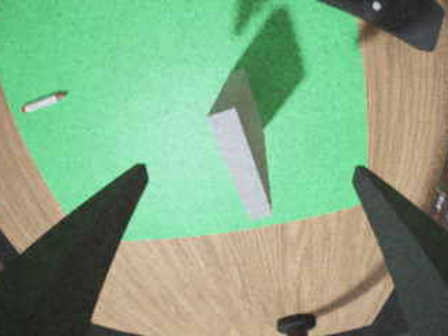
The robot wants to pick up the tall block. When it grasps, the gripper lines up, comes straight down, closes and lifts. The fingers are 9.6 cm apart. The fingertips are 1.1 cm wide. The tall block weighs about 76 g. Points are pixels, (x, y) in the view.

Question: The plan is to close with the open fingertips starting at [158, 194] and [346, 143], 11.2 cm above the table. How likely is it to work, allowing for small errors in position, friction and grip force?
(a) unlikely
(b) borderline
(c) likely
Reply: b
